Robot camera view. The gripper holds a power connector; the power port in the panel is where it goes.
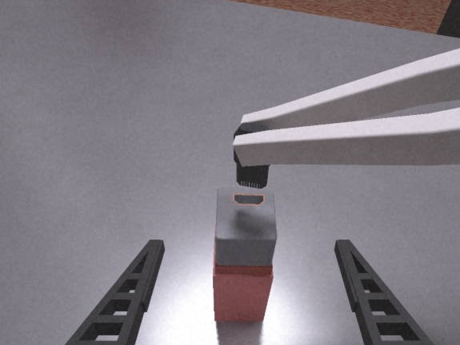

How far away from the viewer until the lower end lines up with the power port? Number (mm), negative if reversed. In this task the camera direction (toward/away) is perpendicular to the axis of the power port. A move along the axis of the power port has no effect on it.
7

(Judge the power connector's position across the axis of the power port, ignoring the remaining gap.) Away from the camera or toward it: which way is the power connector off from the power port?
toward

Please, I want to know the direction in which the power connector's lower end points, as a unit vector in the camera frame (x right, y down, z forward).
[-0.03, 0.60, 0.80]

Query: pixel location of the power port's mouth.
(248, 199)

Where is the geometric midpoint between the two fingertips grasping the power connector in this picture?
(242, 140)

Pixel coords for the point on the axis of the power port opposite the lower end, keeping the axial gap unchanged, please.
(251, 175)

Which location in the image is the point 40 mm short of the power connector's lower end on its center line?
(254, 127)

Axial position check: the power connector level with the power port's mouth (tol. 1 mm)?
No

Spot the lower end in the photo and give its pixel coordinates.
(251, 183)

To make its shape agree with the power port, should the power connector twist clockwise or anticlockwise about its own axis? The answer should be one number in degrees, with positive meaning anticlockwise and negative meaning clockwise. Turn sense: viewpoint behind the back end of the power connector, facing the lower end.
12

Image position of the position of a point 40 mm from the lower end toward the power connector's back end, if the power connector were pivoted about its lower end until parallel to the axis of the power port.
(256, 126)

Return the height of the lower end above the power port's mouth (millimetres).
21 mm

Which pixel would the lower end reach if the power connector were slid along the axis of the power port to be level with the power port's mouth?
(249, 207)

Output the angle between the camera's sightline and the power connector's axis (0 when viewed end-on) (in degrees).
45°
